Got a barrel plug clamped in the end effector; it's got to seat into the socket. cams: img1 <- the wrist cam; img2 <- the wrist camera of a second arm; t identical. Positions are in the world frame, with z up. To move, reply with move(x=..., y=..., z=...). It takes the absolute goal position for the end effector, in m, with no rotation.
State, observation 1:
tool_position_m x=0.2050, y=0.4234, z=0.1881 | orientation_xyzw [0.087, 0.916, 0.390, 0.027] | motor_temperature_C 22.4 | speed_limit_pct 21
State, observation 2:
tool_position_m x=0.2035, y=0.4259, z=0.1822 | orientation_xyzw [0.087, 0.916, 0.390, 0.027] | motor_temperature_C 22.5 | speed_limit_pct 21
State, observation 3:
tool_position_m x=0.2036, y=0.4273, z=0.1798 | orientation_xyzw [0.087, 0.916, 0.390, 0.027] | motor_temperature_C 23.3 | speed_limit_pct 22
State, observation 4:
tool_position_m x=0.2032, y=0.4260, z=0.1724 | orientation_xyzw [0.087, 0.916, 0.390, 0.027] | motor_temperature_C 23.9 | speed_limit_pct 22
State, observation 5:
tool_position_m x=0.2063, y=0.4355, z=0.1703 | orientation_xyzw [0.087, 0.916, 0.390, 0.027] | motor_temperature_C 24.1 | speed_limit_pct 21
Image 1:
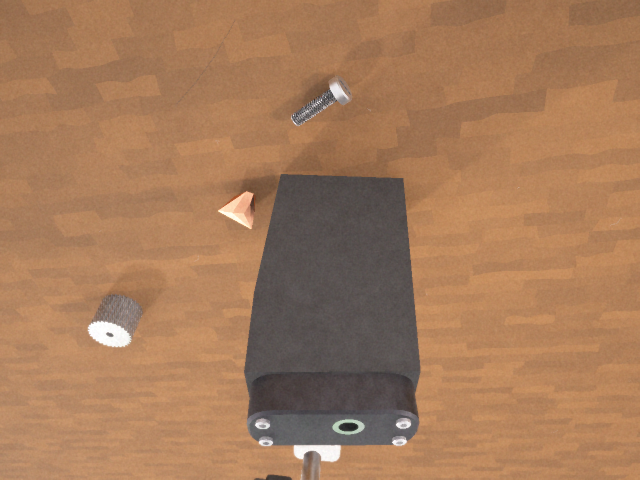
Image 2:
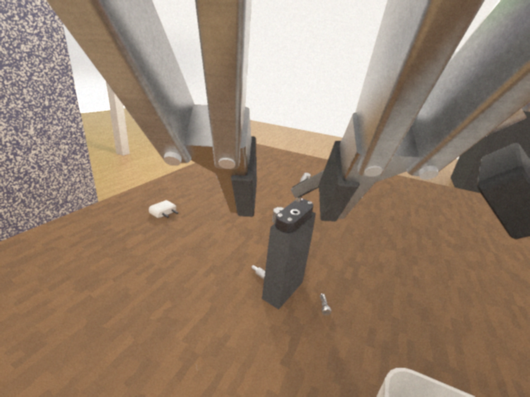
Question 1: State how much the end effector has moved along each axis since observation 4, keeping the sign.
x=0.0031, y=0.0095, z=-0.0021
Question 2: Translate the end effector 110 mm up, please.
move(x=0.2063, y=0.4355, z=0.2803)
